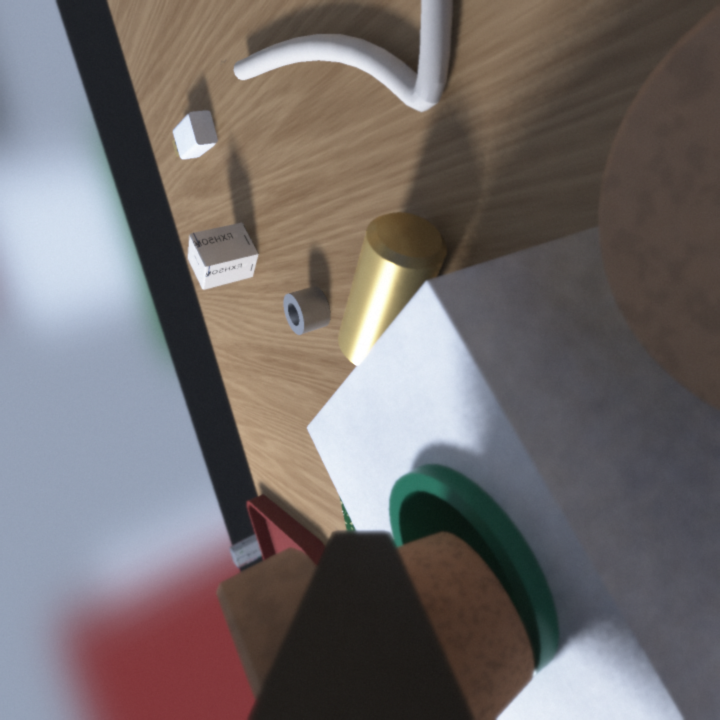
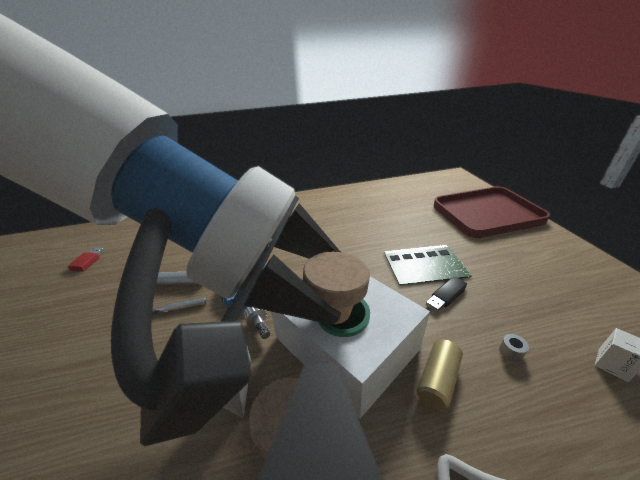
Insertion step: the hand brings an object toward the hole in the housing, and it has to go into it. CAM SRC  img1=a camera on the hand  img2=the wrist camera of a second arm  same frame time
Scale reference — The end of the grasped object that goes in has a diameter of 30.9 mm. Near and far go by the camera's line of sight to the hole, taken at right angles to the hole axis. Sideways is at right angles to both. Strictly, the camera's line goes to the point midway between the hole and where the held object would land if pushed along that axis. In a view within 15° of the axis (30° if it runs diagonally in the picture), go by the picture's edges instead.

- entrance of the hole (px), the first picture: (453,574)
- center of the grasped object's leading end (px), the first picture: (477,605)
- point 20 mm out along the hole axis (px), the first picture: (358,637)
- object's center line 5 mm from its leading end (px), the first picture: (452,621)
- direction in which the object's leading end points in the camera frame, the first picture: [0.87, -0.33, 0.37]
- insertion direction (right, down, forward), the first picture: [0.83, -0.31, 0.47]
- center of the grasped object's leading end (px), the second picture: (332,310)
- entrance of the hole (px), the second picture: (343,311)
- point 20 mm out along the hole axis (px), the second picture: (343,290)
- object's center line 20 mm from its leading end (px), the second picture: (334,288)
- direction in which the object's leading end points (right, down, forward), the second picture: [-0.05, 0.85, 0.53]
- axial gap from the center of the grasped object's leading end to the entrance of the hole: 2 mm
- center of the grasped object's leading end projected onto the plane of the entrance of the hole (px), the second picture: (332,311)
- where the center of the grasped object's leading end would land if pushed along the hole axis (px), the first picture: (484,600)
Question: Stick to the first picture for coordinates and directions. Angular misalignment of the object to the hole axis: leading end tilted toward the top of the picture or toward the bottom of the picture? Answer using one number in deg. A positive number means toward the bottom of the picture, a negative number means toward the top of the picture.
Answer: +2
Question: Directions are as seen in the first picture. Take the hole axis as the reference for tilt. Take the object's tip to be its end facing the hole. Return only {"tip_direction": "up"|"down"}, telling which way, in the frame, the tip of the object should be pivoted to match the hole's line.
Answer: {"tip_direction": "up"}
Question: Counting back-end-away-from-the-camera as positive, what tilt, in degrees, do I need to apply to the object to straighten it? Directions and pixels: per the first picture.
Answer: -6 degrees
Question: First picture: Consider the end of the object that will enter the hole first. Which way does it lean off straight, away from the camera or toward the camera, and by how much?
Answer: Toward the camera, 6°
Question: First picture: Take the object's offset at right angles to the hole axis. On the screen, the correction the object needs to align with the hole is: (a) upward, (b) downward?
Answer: (a) upward
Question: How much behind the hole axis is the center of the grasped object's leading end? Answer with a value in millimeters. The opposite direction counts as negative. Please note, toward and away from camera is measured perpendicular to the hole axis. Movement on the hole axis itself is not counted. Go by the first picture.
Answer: -5
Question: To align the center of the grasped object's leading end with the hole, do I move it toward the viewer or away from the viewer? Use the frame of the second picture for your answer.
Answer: away
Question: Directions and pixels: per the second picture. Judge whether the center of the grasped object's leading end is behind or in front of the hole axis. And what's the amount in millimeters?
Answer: 1 mm in front
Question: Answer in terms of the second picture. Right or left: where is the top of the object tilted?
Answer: right
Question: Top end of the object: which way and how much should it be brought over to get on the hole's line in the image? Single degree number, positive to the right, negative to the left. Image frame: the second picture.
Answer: -5°
